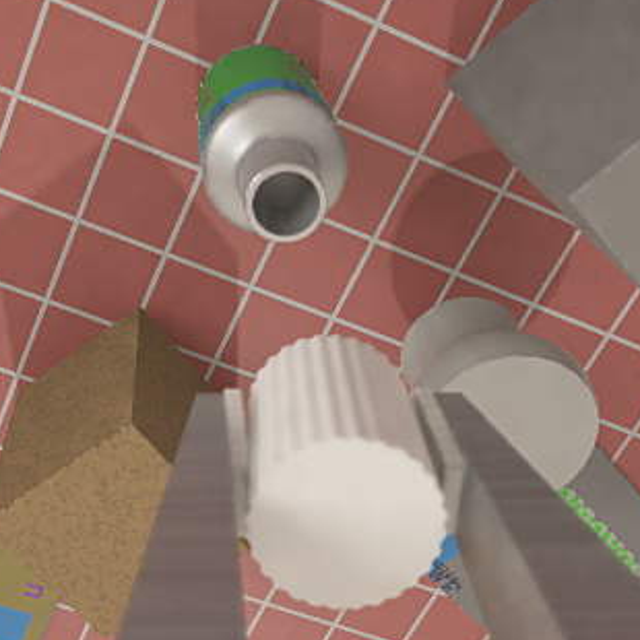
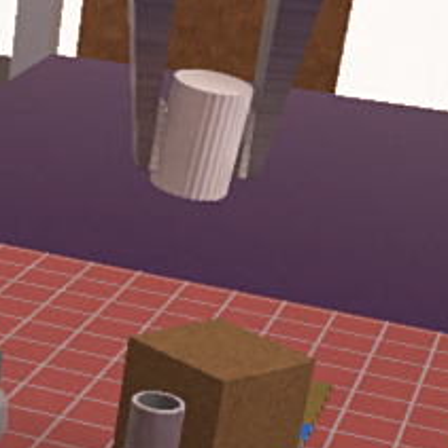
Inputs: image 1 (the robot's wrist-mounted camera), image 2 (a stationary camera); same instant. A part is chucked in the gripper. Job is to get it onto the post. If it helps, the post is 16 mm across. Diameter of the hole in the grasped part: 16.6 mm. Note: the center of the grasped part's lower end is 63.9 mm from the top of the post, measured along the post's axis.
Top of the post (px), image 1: (286, 204)
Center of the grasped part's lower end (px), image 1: (327, 408)
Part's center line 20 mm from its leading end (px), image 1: (338, 480)
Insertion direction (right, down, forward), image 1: [-0.03, -0.46, 0.89]
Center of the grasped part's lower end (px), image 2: (188, 185)
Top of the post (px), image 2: (158, 401)
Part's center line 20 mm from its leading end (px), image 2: (205, 118)
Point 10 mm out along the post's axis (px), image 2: (163, 370)
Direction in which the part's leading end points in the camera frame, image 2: [-0.15, 0.85, 0.51]
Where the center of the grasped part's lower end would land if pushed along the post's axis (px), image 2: (155, 391)
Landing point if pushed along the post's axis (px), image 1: (283, 242)
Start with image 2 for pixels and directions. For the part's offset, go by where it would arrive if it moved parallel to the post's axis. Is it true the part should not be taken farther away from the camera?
Yes
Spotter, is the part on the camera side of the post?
No
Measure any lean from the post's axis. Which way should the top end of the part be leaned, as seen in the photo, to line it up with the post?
Left
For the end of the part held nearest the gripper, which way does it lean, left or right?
right
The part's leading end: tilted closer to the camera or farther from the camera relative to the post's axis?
Farther
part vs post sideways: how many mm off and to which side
1.3 mm, left
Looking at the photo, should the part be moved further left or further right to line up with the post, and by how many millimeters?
Further right, 1.3 mm
